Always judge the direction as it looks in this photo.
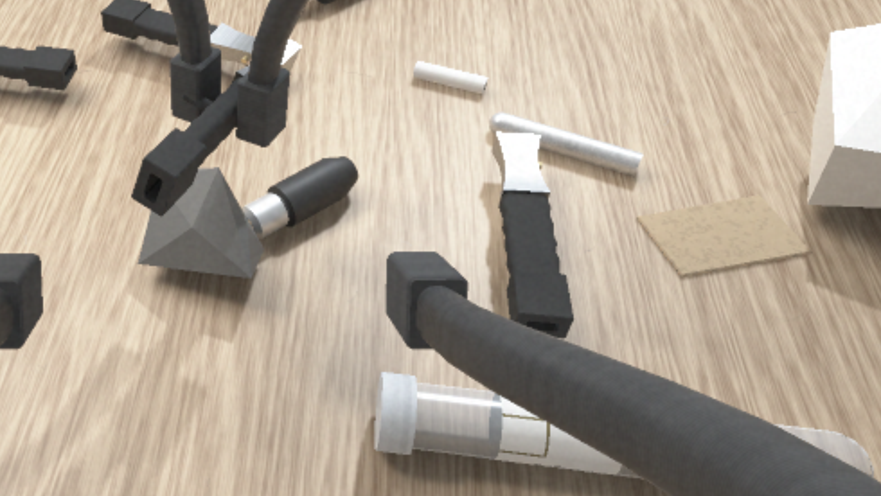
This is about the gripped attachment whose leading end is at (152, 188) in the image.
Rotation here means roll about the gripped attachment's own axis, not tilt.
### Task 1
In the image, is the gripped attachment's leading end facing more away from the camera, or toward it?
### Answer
Toward
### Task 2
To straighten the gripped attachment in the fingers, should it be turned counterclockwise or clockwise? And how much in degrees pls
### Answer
16° counterclockwise
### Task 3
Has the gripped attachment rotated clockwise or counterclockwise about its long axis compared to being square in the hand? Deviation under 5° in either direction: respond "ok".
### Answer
Clockwise
